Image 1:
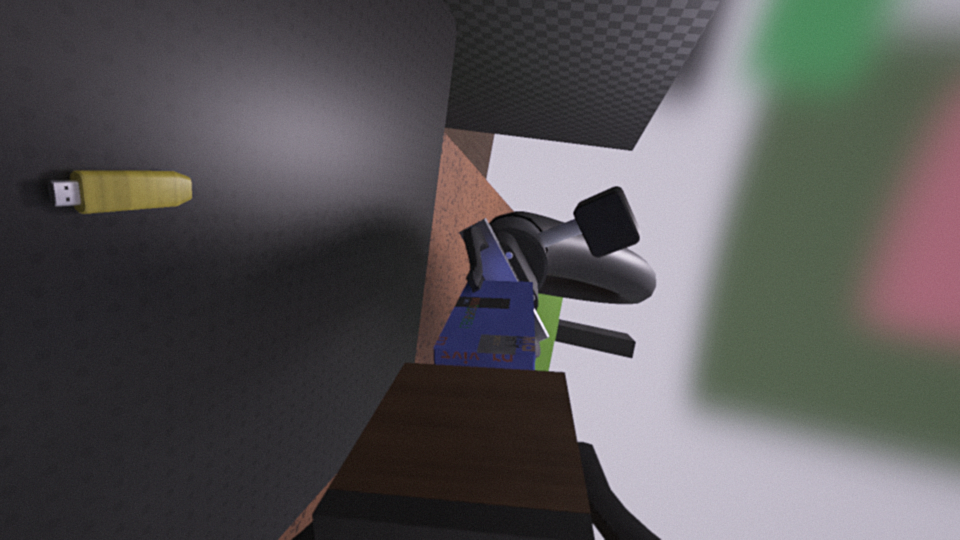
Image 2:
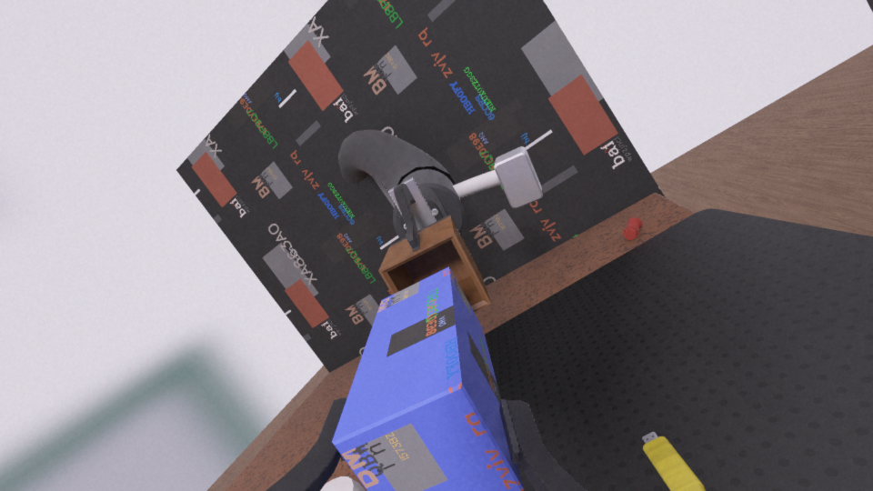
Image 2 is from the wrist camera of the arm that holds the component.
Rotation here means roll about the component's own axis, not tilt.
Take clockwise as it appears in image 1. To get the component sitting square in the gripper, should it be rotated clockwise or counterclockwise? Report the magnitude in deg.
Counterclockwise, 29°
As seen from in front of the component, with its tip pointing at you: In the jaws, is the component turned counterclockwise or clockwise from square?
Clockwise
